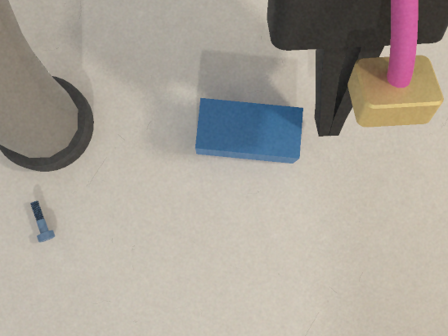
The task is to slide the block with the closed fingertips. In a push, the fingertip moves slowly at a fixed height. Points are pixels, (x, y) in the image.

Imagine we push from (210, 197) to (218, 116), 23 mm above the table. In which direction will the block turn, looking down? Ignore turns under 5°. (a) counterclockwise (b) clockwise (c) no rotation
b

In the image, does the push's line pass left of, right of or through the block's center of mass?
Left of it

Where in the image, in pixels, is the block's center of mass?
(248, 131)
